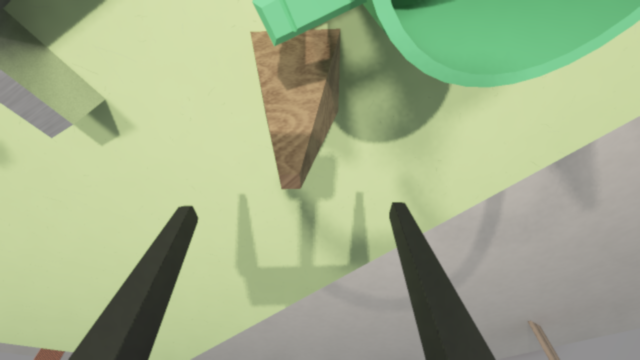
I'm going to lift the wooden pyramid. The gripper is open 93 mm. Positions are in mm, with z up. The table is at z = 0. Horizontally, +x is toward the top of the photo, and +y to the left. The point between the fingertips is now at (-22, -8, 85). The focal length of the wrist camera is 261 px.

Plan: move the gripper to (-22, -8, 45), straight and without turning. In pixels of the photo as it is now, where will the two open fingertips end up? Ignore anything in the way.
(217, 159) and (375, 156)

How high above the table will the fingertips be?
45 mm

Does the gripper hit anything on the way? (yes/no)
no

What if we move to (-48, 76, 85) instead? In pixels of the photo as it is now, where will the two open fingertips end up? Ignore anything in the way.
(51, 245) and (226, 242)

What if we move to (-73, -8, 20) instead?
(243, 189) and (360, 187)
